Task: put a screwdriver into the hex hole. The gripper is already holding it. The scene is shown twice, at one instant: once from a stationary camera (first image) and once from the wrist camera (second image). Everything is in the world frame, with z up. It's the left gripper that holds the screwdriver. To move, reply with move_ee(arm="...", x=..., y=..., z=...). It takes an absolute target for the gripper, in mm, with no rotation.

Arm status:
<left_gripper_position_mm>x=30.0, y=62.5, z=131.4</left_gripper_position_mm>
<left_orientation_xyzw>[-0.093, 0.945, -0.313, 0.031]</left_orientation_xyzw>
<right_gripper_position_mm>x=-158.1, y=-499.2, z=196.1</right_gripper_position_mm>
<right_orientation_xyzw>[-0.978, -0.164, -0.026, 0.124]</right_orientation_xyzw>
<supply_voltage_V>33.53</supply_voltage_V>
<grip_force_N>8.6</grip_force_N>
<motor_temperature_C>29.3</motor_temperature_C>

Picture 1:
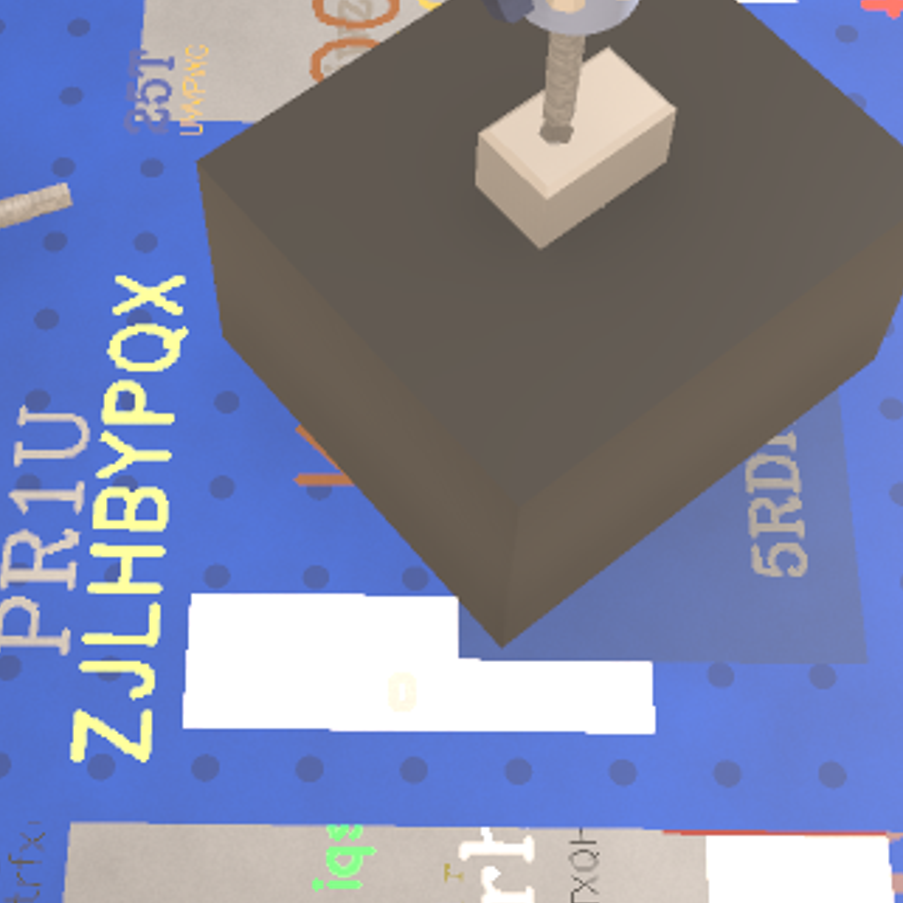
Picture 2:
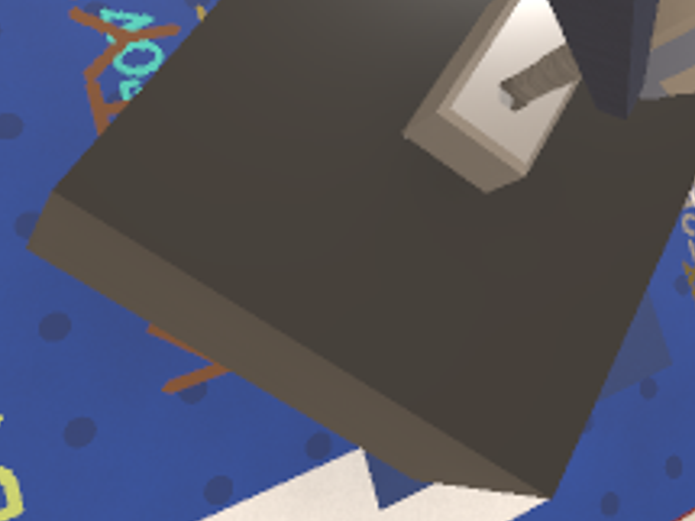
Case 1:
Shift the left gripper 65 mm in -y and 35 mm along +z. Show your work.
Now at x=30.0, y=62.5, z=131.4
Move by x=0.0, y=-65.0, z=35.0
x: 30.0 + 0.0 = 30.0
y: 62.5 - 65.0 = -2.5
z: 131.4 + 35.0 = 166.4
Answer: move_ee(arm="left", x=30.0, y=-2.5, z=166.4)

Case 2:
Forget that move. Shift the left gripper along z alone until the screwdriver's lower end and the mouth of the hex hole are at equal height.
move_ee(arm="left", x=30.0, y=62.5, z=126.7)
